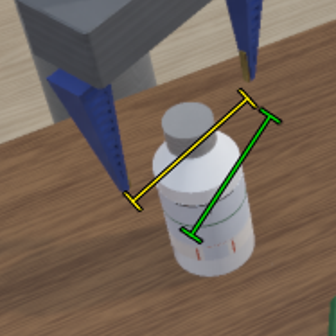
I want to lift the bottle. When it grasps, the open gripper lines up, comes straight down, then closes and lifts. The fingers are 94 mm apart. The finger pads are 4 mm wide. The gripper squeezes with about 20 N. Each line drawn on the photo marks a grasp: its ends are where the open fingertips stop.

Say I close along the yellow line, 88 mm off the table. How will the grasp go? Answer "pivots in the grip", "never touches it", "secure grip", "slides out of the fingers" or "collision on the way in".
secure grip
